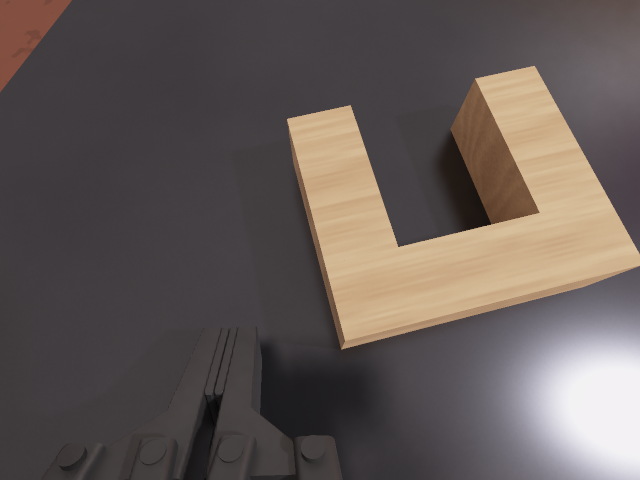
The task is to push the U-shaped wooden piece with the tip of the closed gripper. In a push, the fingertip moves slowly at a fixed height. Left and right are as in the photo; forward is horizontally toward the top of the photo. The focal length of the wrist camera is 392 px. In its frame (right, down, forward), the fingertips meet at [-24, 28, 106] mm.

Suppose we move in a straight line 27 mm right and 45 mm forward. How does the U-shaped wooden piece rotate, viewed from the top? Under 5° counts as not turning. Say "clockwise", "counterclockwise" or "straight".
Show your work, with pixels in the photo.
The push goes from [233, 344] to [332, 194].
In the photo, it goes mostly up.
The center of mass is at [445, 221].
The push's line passes left of the center of mass.
Pushing up, left of the center of mass, turns it clockwise.
Answer: clockwise

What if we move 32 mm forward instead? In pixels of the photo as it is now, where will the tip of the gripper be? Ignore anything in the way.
[241, 234]

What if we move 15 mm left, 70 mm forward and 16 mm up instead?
[187, 96]
